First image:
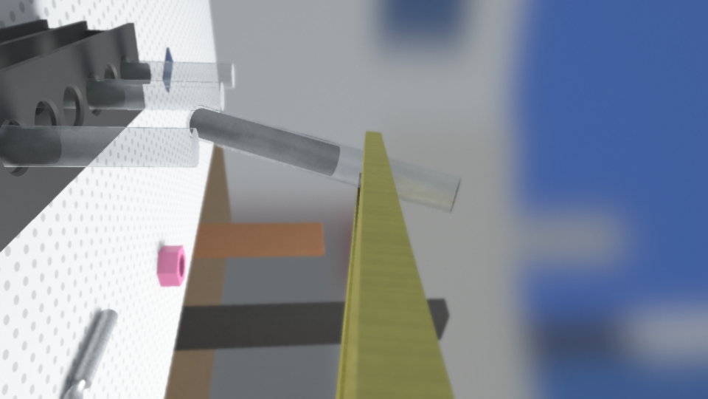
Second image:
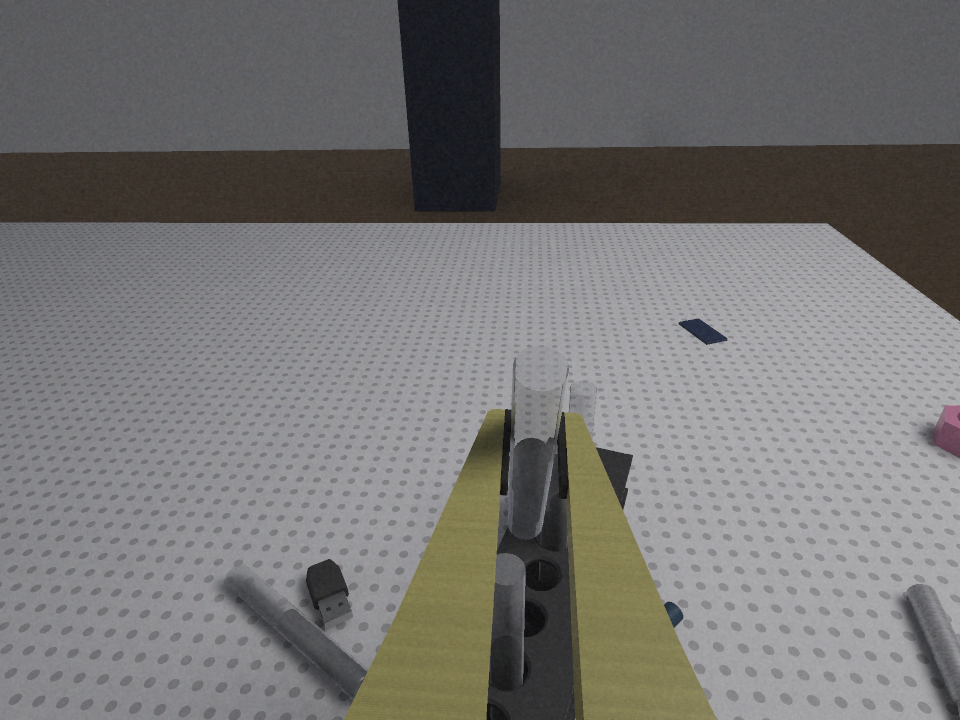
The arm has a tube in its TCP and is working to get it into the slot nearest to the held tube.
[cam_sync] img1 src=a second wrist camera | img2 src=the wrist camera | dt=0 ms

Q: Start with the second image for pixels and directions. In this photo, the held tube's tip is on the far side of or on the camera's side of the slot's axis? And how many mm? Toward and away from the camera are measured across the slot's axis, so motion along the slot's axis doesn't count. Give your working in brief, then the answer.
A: The second image: tip at [525, 523], slot at [524, 616]
The first image: tip at [194, 121], slot at [48, 124]
Let g be the gap along the axis, d the offset away from the second image's camera, and s the offset to the right in the second image
s ≈ -0.5 mm
In the second image it looks 27.0 mm out along the axis: 0.58 g + 0.81 d = 27.0
In the first image it looks 39.9 mm out along the axis: 0.91 g + 0.35 d + 0.23 s = 39.9
Solving: g = 43.0 mm, d = 2.5 mm
Answer: Far side, 2.5 mm

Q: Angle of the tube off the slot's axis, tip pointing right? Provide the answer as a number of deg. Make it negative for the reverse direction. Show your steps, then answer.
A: Tip at [525, 523]
50 mm back along its center line: [532, 450]
If it were straight, that would be at [527, 393]
The difference has a component of 5.7 px right
At about 3.85 px/mm, that's 5.7 / 3.85 = 1.5 mm
Its tail end leans asin(1.5 / 50) = 2° that way, so its tip points left
Answer: -2

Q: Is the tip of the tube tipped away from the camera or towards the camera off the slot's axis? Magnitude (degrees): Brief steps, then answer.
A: If it were straight, the tube would be seen about 44° from end-on
It's seen about 21° from end-on
Its tail end leans 44 - 21 = 23° towards the camera, so its tip points away from the camera
Answer: Away, 23°
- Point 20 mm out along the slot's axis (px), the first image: [117, 125]
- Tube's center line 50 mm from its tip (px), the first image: [341, 163]
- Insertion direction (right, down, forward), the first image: [-0.99, 0.00, -0.12]
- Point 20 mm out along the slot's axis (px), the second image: [525, 578]
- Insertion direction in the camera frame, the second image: [0.02, 0.86, 0.51]
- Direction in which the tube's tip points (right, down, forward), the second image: [0.03, 0.59, 0.81]
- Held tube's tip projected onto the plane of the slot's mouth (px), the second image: [523, 610]
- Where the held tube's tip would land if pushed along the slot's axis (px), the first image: [50, 118]

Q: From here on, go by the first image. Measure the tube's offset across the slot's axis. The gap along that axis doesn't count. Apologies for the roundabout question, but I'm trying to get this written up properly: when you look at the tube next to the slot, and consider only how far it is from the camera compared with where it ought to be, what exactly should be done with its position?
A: Move it closer to the camera

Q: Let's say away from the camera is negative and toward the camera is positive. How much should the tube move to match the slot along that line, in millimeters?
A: +1.7 mm
